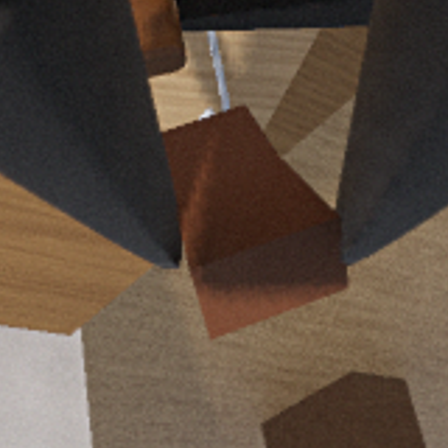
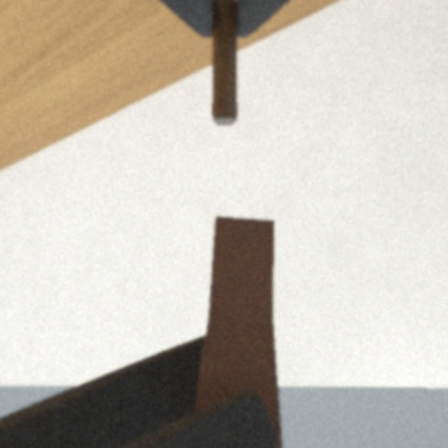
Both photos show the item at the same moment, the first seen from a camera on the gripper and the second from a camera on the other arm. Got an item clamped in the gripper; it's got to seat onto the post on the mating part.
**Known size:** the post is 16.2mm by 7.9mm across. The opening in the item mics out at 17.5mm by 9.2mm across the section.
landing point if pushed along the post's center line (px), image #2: x=241, y=117
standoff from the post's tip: 28.5 mm
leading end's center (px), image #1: x=203, y=146
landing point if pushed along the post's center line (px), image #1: x=189, y=74
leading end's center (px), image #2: x=242, y=225
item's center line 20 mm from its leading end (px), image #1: x=230, y=197
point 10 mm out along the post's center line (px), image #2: x=224, y=157
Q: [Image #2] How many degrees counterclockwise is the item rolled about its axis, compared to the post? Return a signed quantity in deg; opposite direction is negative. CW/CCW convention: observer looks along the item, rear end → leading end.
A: -1
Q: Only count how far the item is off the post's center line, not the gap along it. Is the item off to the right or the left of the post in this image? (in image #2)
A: The right
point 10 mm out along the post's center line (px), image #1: x=158, y=90
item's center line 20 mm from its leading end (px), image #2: x=238, y=312
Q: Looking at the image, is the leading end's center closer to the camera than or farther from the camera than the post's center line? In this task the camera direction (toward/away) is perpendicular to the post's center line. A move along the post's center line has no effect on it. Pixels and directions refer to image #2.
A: closer
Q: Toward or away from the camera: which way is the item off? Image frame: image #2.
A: Toward the camera
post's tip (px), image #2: x=224, y=122
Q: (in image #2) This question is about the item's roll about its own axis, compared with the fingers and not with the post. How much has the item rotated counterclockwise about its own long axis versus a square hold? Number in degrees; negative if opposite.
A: 8
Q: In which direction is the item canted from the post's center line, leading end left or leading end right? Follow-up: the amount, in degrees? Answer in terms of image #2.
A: 3 deg right
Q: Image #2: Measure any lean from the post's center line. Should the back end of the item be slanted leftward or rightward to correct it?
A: It should be slanted rightward.
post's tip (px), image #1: x=154, y=66
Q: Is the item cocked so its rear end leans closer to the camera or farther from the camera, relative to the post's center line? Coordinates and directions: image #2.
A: closer
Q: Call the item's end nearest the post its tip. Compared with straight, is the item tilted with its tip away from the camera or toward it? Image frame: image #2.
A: It's tilted with its tip away from the camera.
